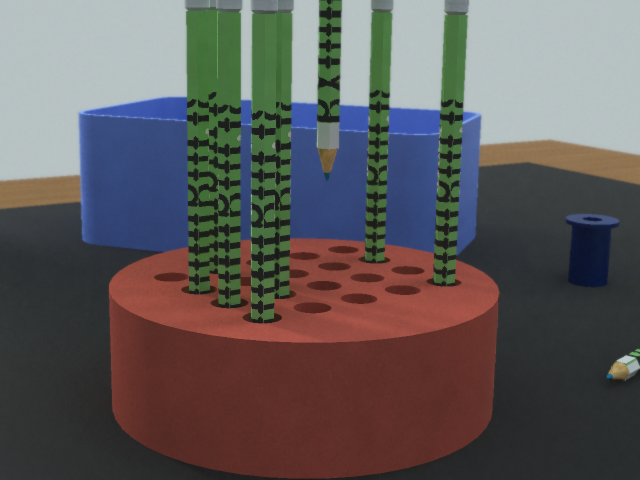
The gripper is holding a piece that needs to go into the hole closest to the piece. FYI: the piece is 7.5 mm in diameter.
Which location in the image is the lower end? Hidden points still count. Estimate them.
[327, 180]
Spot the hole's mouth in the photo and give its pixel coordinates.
[324, 285]
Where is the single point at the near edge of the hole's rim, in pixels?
[324, 290]
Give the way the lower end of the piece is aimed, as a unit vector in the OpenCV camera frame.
[-0.02, 0.97, 0.22]
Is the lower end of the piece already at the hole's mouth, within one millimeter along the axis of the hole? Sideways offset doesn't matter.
no
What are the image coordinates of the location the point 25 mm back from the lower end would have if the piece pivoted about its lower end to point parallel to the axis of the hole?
[328, 100]
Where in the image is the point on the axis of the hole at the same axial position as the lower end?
[326, 180]
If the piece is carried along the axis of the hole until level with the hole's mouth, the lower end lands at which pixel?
[324, 285]
